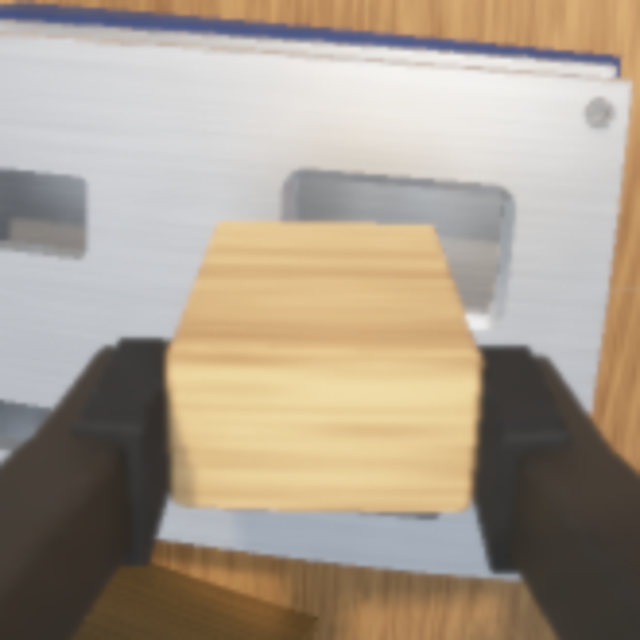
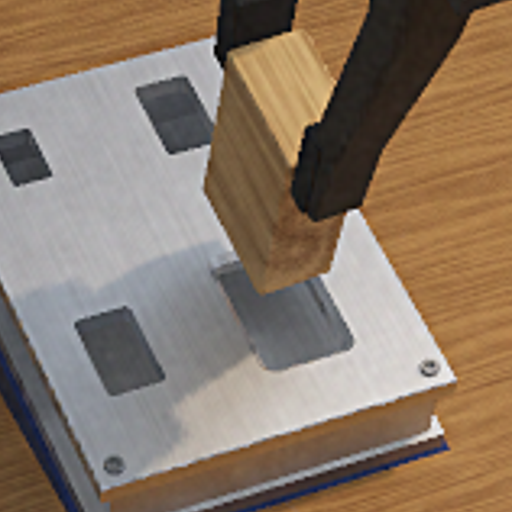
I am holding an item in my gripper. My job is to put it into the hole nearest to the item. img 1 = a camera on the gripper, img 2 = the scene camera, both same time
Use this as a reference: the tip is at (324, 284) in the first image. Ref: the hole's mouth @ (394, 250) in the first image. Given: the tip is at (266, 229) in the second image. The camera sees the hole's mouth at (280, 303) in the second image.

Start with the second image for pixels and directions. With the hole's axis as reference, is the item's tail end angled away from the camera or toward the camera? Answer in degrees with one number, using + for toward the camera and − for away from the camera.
6

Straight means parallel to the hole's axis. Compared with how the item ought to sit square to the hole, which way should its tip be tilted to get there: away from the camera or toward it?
Toward it

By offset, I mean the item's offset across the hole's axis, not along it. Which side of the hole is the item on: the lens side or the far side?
the far side

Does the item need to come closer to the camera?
Yes.

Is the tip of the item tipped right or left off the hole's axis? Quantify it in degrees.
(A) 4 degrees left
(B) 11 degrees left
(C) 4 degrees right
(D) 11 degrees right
A

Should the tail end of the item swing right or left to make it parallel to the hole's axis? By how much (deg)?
Left, 4 degrees

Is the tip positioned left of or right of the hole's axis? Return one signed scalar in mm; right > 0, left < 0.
-6

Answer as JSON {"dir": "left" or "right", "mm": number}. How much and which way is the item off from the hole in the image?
{"dir": "left", "mm": 6}

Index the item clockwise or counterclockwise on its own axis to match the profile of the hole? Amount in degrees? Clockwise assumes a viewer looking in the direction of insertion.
Clockwise, 2 degrees
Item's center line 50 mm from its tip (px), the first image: (323, 418)
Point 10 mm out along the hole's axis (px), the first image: (390, 267)
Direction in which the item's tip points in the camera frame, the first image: [0.00, -0.15, 0.99]
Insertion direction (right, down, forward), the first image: [0.13, -0.14, 0.98]
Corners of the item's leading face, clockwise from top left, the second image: (203, 188), (272, 166), (329, 271), (259, 294)
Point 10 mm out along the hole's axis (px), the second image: (284, 277)
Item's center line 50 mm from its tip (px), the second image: (294, 108)
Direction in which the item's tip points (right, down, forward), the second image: [-0.11, 0.36, 0.92]
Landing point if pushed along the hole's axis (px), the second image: (260, 276)
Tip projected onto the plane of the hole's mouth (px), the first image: (337, 253)

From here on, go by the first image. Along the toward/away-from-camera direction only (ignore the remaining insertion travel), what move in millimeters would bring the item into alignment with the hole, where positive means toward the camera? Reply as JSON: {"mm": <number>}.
{"mm": 4}

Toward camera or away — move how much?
4 mm toward the camera.
